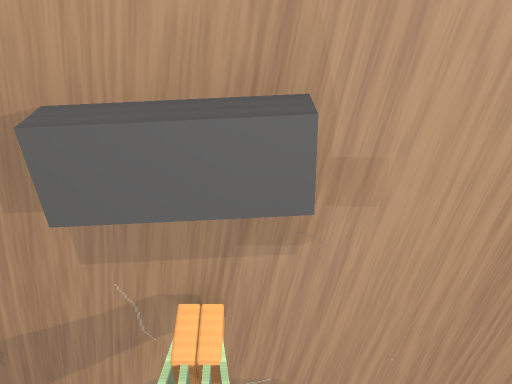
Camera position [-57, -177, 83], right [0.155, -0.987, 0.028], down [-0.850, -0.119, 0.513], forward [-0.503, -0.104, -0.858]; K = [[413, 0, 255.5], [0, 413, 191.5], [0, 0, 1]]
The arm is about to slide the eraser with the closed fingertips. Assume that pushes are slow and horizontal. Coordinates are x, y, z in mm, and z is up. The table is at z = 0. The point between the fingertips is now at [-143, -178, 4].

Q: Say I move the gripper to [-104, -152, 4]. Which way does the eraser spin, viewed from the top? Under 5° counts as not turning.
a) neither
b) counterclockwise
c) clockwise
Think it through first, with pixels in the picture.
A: The push goes from [202, 314] to [94, 177].
In the picture, it goes mostly up.
The center of mass is at [178, 160].
The push's line passes left of the center of mass.
Pushing up, left of the center of mass, turns it clockwise.
Answer: c
